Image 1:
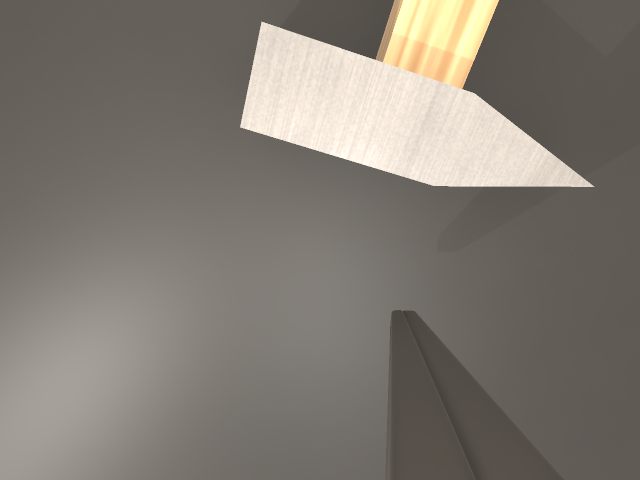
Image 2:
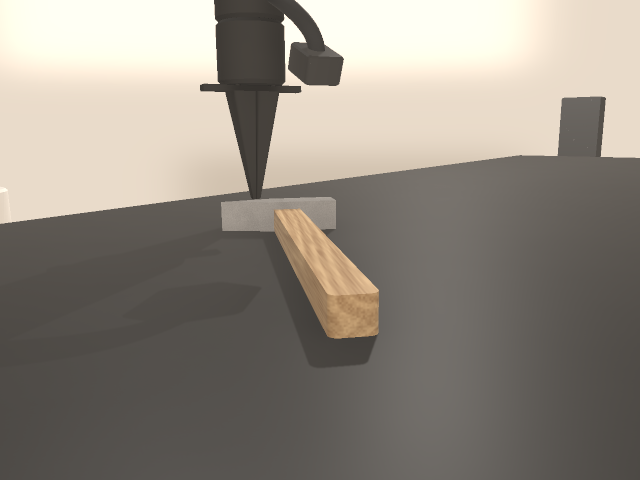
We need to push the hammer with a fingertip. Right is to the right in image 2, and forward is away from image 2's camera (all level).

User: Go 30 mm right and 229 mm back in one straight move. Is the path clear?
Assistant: No
